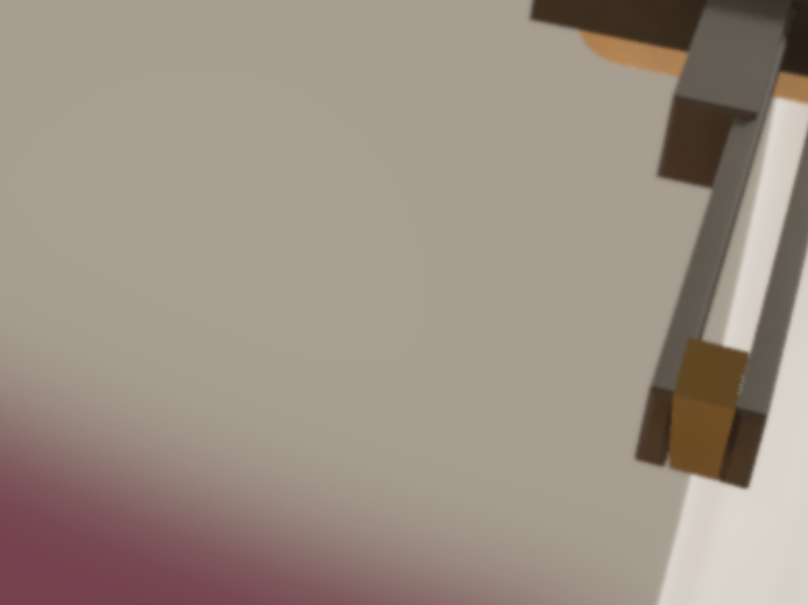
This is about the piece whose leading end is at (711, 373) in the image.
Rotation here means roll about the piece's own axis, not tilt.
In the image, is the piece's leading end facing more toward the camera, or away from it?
Toward
